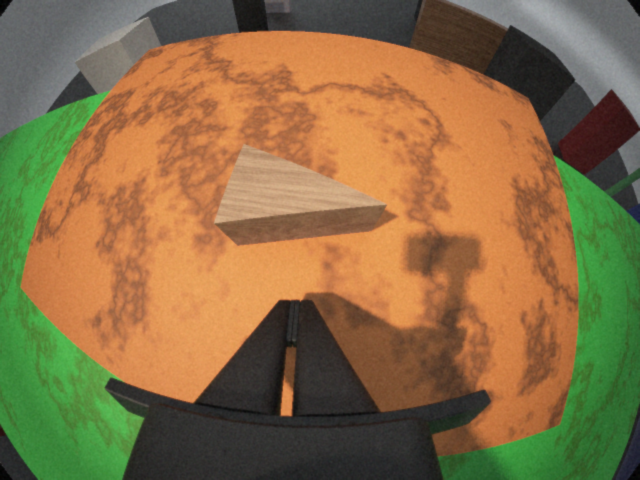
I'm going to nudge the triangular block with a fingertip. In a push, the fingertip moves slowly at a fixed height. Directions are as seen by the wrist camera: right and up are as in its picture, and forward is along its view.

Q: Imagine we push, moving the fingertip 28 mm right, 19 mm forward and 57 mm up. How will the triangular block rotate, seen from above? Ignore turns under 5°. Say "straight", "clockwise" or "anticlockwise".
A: anticlockwise

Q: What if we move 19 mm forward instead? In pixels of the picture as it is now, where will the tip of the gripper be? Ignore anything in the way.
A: [299, 294]
